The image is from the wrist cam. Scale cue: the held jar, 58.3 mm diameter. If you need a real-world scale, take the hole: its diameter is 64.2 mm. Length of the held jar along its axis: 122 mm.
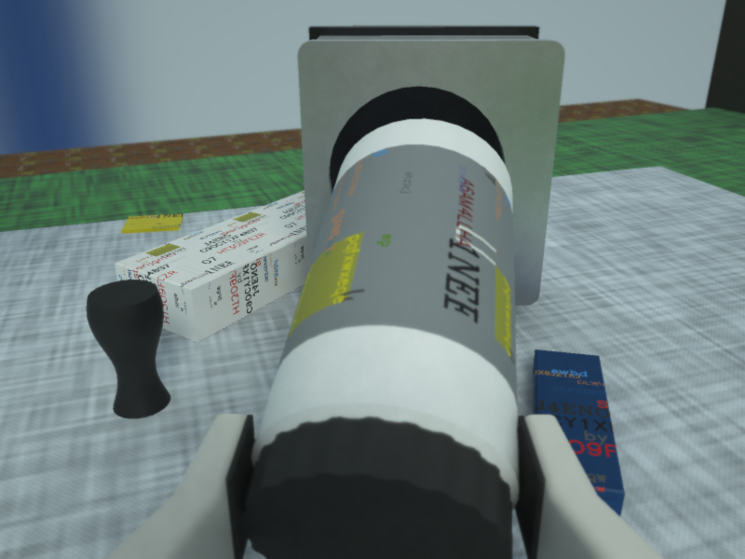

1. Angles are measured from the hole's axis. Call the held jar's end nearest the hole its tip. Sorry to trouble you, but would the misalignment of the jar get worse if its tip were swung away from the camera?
No
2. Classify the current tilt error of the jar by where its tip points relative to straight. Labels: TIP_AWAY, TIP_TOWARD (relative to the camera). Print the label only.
TIP_TOWARD
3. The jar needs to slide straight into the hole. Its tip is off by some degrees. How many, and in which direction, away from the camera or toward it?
17 degrees, toward the camera.
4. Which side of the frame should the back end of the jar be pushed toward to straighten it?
Right
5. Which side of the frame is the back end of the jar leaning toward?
Left
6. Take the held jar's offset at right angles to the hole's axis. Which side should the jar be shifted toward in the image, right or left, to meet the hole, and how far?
Left, 1 mm
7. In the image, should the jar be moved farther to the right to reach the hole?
No
